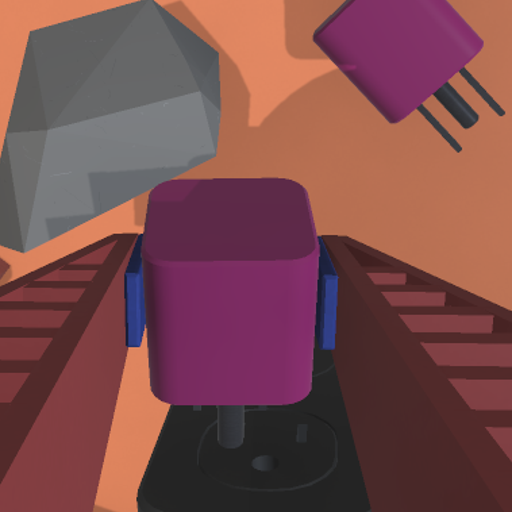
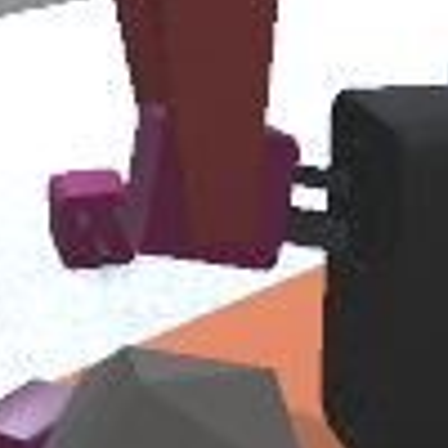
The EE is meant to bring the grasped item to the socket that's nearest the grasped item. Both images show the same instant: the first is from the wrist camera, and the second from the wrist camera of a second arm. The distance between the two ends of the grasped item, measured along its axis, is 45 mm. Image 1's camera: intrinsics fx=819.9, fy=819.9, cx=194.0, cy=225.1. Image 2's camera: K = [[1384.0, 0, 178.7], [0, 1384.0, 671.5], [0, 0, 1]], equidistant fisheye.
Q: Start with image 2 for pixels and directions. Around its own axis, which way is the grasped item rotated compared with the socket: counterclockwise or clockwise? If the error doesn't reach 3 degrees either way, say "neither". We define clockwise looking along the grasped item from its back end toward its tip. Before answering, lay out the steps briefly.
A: Across its tip, its midline runs from (335, 246) to (351, 173)
Matched to the socket, that would run from (333, 244) to (352, 174)
So it's rolled about 8° counterclockwise
So: counterclockwise
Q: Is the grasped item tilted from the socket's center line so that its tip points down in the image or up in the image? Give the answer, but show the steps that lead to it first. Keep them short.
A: Tip at (343, 209)
30 mm back along its center line: (208, 187)
If it were straight, that would be at (207, 221)
The difference has a component of 33.7 px up in the image
At about 4.73 px/mm, that's 33.7 / 4.73 = 7.1 mm
Its back end leans asin(7.1 / 30) = 14° that way, so its tip points down in the image
So: down
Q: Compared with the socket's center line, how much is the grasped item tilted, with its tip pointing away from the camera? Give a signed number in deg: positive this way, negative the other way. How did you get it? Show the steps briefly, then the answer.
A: If it were straight, the grasped item would be seen about 70° from end-on
It's seen about 70° from end-on
Its back end leans 70 - 70 = 0°
So: 0
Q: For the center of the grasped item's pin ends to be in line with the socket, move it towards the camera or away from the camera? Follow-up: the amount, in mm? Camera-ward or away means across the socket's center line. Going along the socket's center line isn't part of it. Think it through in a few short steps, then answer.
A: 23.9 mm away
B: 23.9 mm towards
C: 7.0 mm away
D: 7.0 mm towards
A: Image 2: tip at (343, 209), socket at (359, 204)
Image 1: tip at (229, 419), socket at (268, 446)
Let g be the gap along the axis, d the offset away from image 2's camera, and s the offset downward in image 2
s ≈ 0.9 mm
In image 2 it looks 3.7 mm out along the axis: 0.93 g + 0.36 d = 3.7
In image 1 it looks -7.0 mm across the axis (right is positive): 0.97 d - 0.24 s = -7.0
Solving: g = 6.7 mm, d = -7.0 mm
So: C
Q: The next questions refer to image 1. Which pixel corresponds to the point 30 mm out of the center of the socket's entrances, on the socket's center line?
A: (260, 302)
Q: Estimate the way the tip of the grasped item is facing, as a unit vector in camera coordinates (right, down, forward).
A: [0.03, 0.87, 0.50]
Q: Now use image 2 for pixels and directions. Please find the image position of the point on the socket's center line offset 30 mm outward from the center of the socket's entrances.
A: (228, 215)
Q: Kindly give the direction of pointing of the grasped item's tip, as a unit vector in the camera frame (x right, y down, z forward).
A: [0.96, 0.06, 0.26]
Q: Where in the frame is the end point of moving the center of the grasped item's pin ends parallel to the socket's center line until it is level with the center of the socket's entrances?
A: (371, 207)
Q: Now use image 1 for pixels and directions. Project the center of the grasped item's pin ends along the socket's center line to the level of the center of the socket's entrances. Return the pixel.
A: (231, 449)
